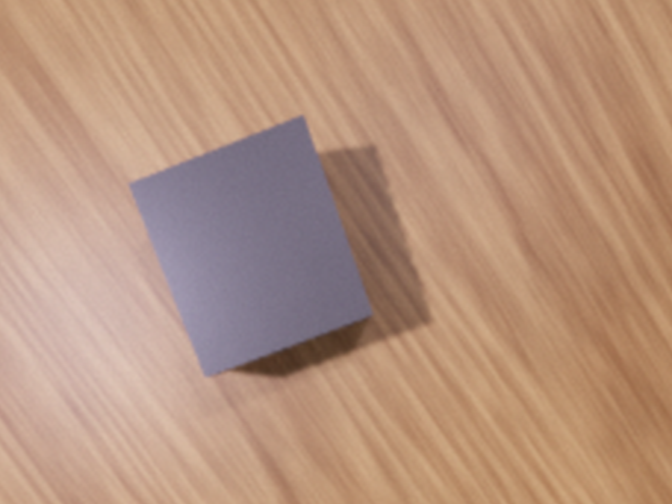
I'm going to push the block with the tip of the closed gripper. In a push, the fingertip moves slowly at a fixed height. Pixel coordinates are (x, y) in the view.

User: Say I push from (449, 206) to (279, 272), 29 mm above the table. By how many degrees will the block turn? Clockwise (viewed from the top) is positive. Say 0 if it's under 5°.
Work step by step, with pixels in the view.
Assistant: In the view, it goes mostly left.
The center of mass is at (261, 258).
The push's line passes below the center of mass.
Pushing left, below the center of mass, turns it clockwise.
Answer: 22
